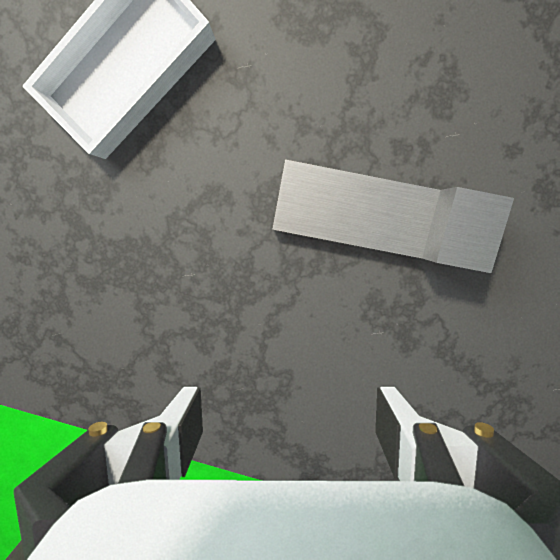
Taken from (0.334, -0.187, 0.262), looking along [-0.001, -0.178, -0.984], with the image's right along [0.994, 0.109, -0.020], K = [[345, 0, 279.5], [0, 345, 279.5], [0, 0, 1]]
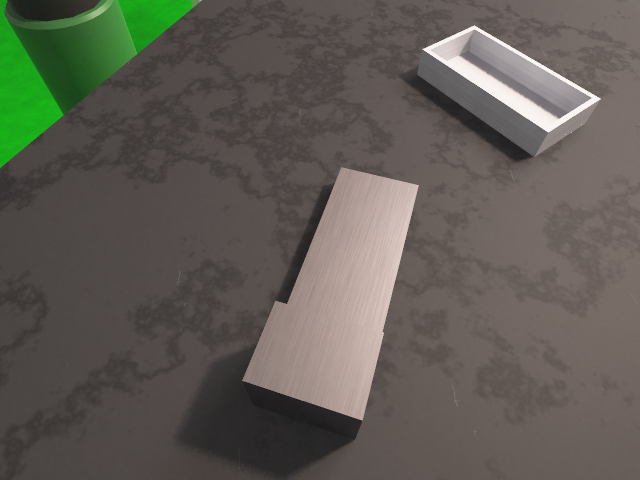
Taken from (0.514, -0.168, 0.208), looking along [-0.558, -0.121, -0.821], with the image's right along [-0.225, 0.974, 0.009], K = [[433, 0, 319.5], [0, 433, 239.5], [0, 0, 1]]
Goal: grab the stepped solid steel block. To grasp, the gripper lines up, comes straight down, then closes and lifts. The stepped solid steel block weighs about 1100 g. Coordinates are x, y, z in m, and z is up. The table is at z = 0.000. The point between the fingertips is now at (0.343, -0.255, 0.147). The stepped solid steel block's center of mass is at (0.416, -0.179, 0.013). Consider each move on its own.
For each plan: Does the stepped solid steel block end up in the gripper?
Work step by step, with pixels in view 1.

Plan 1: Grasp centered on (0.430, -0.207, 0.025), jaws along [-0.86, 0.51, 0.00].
Open fingertips: (386, 234) and (456, 289)
Their height above the table: 0.025 m
Way in: clear.
The fingers overlap it by 0.013 m from their tips.
They only catch its edge, so the first finger pushes it aside.
Answer: No.

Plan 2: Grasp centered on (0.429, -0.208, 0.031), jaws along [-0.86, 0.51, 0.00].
Open fingertips: (387, 235) and (459, 291)
Their height above the table: 0.031 m
Way in: clear.
The fingers overlap it by 0.007 m from their tips.
They meet a corner or a slope.
That's too steep for friction to hold.
Answer: No.
